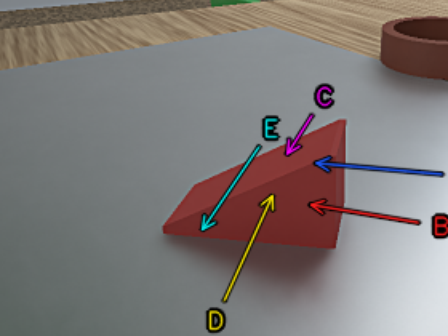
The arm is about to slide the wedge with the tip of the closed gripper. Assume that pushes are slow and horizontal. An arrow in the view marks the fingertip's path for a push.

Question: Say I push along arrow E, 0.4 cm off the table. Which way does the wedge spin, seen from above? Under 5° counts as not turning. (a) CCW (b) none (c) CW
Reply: a
